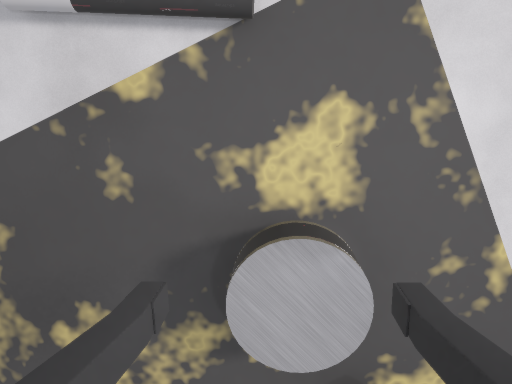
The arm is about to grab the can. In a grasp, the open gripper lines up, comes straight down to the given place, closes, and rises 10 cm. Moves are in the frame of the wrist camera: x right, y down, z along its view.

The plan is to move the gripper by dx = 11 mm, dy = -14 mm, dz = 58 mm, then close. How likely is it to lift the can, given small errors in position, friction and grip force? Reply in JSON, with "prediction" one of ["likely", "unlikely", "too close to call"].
{"prediction": "unlikely"}
